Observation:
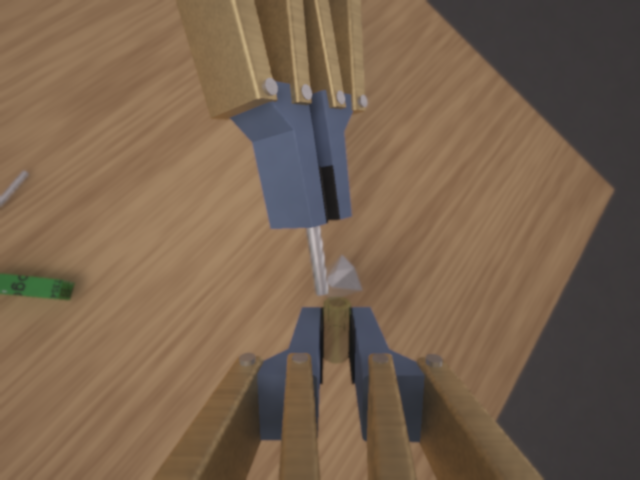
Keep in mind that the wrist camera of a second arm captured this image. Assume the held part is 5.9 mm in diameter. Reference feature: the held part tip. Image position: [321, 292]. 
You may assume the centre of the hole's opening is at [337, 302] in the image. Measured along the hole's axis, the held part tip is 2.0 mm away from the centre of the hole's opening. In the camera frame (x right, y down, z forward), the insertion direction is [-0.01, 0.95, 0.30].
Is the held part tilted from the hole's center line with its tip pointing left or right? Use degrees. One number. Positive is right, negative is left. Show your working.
Tip at [321, 292]
20 mm back along its center line: [314, 243]
If it were straight, that would be at [322, 244]
The difference has a component of 8.2 px left
At about 2.62 px/mm, that's 8.2 / 2.62 = 3.1 mm
Its rear end leans asin(3.1 / 20) = 9° that way, so its tip points right
=> 9

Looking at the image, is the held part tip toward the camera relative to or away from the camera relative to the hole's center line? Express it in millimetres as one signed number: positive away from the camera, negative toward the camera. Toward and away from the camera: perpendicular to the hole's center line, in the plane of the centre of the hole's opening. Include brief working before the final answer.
Tip at [321, 292], hole at [337, 302]
Gap along the axis ≈ 2.0 mm
Pushed straight in, it lands at [321, 297]
Its miss has a component of 4.6 px away from the camera
Scale that way ≈ 1.2 px/mm
Offset = 4.6 / 1.2 = 3.8 mm
=> 3.8

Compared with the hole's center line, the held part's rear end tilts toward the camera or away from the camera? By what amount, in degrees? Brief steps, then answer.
If it were straight, the held part would be seen about 64° from end-on
It's seen about 72° from end-on
Its rear end leans 72 - 64 = 8° away from the camera, so its tip points toward the camera
=> Away, 8°
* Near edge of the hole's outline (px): [337, 306]
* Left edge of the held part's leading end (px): [314, 293]
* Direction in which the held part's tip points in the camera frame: [0.14, 0.98, 0.16]
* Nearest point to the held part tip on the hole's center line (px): [337, 297]
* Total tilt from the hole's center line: 12°
